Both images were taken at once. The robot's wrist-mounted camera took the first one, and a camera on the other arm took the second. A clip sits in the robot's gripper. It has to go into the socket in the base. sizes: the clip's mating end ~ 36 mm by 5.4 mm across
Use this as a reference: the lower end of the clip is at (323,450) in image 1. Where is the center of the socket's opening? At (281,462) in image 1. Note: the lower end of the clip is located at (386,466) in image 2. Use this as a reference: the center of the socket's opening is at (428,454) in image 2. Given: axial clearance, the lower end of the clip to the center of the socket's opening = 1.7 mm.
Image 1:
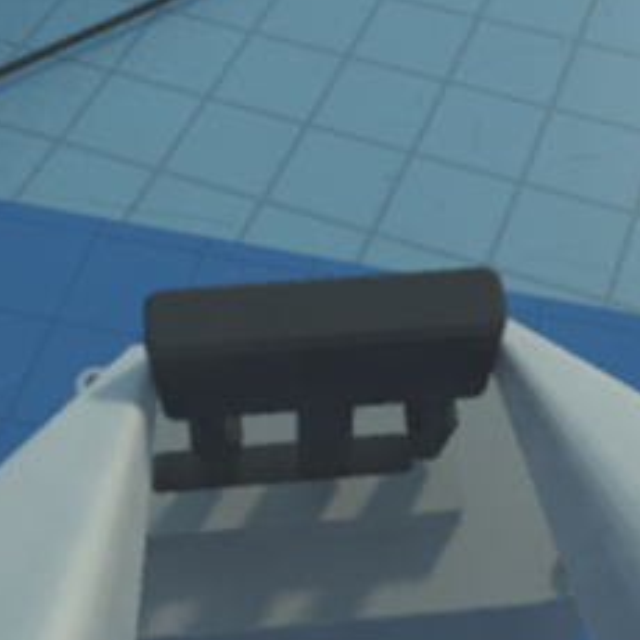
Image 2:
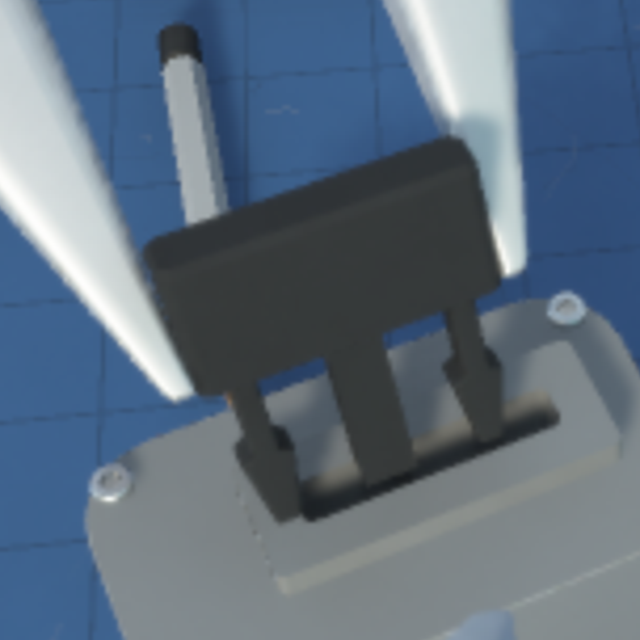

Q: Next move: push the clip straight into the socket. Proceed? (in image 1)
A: No. Swing the clip's top 12.0° further from the camera, pivoting on its lower end. Move the clip 6.0 mm to the left and 0.5 mm nearer to the camera. Then slide it straight in.
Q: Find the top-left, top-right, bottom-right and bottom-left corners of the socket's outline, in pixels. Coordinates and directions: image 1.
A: (150,452), (409,431), (415,472), (149,494)
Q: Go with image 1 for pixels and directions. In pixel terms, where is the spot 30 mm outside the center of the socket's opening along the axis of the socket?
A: (271,337)
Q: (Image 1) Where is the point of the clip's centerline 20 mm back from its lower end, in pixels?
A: (324,398)
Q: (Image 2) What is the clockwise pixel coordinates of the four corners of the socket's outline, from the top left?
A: (289,485), (544,386), (564,422), (306,525)
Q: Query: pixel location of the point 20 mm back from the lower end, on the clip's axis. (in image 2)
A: (356,361)
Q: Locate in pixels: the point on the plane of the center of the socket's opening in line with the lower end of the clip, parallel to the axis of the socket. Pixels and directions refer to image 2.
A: (388,472)
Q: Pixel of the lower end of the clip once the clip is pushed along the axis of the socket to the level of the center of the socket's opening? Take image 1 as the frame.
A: (323,456)
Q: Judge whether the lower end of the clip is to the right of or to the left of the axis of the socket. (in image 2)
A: Left
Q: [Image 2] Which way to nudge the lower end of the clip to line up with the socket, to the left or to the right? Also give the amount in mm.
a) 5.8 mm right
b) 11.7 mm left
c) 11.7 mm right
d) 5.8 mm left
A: a
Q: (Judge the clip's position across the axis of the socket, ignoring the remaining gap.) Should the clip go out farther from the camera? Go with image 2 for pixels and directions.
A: Yes
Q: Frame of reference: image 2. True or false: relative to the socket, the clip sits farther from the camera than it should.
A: False
